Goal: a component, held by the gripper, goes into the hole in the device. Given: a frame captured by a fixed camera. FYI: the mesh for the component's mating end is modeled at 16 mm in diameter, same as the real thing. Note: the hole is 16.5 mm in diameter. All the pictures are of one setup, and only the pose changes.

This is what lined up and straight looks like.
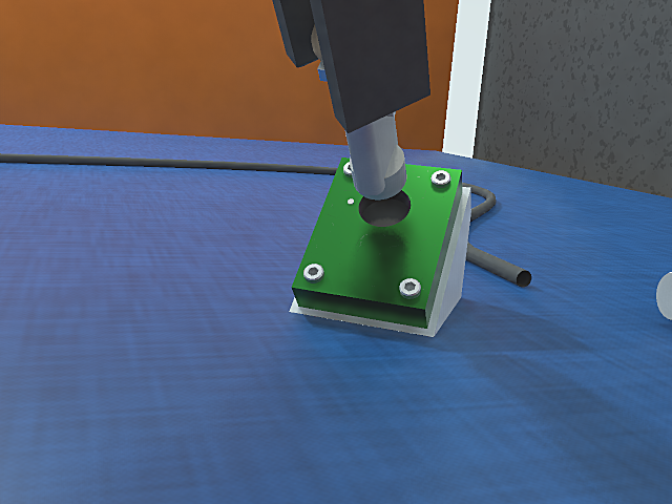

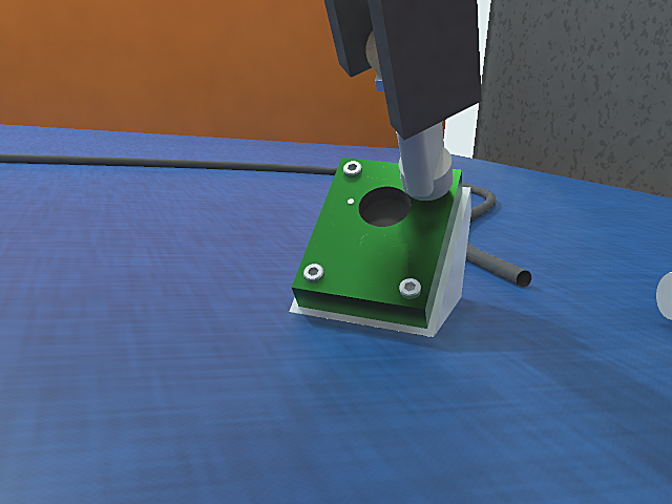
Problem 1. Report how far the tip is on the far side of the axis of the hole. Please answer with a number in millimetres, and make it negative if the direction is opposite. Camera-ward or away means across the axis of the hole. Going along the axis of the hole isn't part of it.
4.9

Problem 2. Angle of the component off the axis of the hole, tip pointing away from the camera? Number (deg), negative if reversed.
0.5

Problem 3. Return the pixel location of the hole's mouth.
(384, 206)

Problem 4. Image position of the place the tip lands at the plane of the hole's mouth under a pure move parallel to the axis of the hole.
(428, 188)

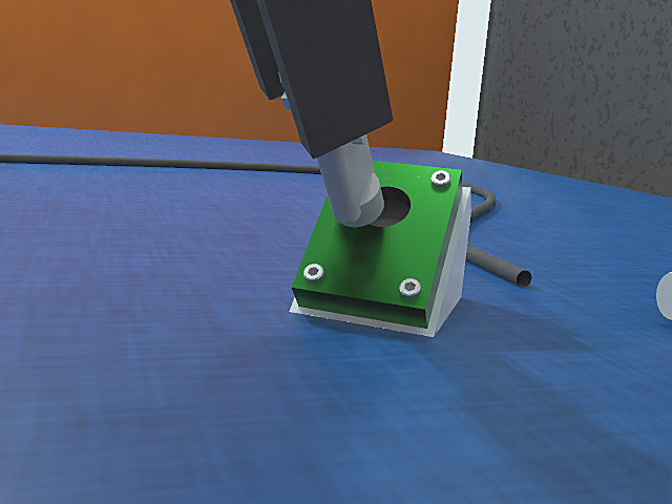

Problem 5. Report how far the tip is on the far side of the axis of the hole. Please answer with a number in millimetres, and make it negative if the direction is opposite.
-2.4

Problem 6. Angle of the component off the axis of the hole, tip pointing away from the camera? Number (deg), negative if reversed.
-4.2

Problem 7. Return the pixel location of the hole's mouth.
(384, 206)

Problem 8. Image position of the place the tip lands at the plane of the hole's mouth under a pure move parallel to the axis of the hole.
(360, 216)

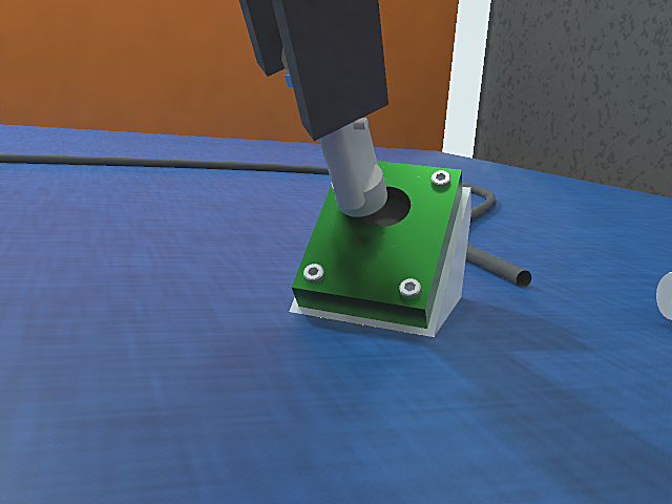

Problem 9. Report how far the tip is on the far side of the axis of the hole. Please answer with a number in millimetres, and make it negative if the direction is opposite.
2.5

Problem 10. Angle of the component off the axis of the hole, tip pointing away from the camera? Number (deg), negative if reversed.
-10.2

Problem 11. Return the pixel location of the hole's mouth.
(384, 206)

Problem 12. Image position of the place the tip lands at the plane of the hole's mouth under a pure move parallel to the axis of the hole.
(363, 203)

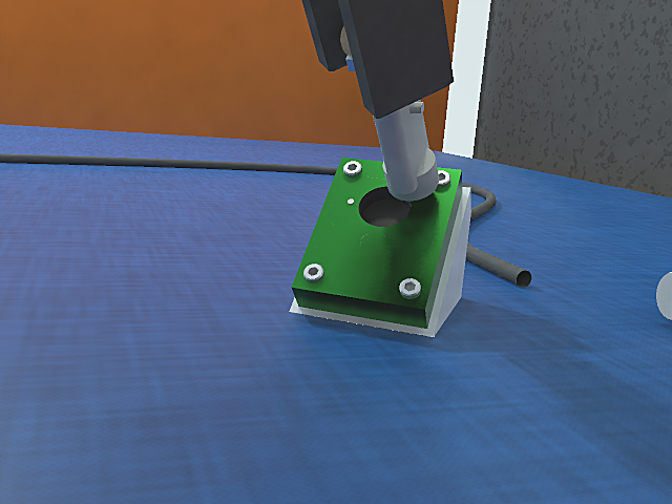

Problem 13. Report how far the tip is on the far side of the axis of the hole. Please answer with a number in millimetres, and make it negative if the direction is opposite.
4.0

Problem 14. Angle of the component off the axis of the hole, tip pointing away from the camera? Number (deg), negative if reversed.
-7.9

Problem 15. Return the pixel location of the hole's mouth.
(384, 206)

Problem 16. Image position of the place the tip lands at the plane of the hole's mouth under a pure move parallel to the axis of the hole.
(414, 192)

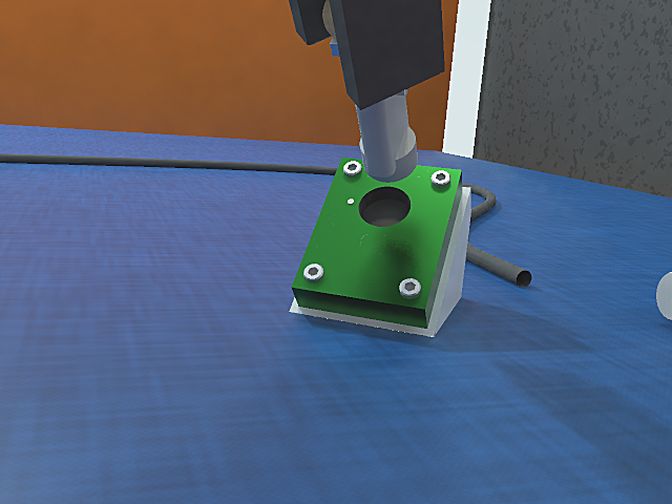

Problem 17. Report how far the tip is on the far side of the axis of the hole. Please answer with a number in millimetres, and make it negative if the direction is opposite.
1.2

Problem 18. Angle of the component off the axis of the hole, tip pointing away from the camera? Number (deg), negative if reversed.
0.0

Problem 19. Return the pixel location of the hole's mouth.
(384, 206)

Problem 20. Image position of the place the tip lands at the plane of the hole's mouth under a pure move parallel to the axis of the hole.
(396, 201)

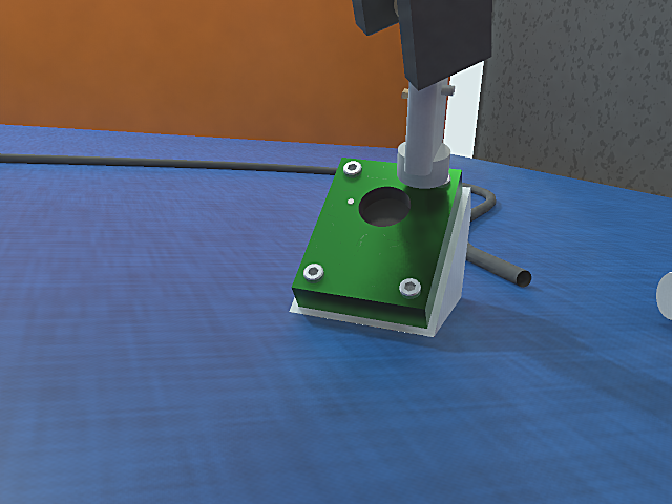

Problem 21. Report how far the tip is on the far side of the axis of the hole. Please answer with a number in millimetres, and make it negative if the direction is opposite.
5.9

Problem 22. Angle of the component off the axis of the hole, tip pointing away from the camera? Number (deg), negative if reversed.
-18.9

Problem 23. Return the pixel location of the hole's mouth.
(384, 206)

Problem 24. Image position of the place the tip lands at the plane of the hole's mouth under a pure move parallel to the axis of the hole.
(423, 186)

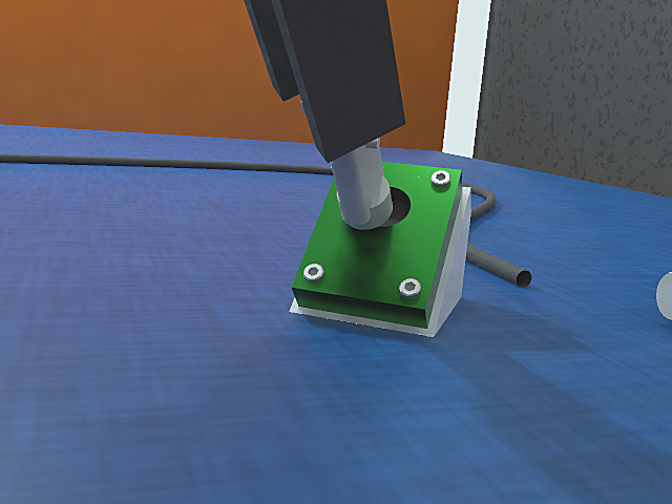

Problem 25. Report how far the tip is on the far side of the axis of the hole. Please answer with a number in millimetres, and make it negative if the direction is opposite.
-2.2

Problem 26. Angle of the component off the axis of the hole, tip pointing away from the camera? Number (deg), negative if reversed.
-3.4

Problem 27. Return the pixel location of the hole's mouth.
(384, 206)

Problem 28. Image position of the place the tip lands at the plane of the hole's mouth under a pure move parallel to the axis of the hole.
(367, 214)
